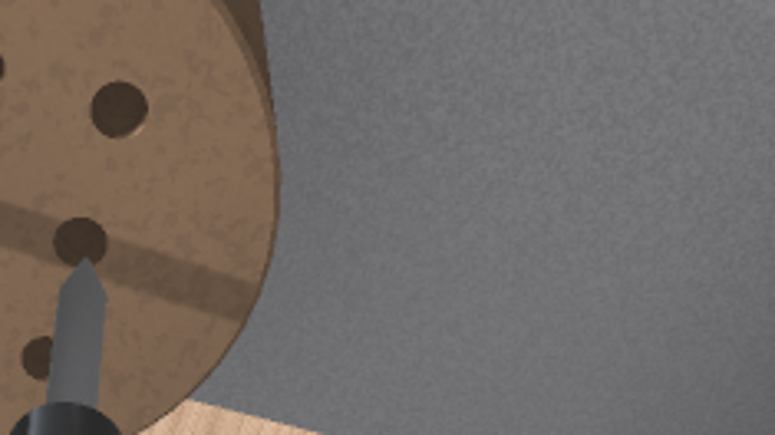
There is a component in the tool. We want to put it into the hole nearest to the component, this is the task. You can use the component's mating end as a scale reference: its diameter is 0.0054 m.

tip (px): (86,260)
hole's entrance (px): (80,242)
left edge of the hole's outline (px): (53,241)
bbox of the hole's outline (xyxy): [53, 217, 107, 268]
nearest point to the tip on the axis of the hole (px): (79,258)
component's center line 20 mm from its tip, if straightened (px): (80,354)
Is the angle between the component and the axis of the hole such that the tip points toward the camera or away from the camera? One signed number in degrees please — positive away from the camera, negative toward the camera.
-1
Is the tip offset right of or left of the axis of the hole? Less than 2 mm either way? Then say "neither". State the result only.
neither
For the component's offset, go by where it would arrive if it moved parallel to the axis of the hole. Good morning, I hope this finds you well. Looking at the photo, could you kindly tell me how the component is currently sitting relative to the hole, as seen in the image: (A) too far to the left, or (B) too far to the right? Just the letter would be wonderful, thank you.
B
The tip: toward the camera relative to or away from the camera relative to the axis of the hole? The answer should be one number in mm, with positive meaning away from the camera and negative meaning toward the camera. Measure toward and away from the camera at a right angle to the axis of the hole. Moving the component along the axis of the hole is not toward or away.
0.1
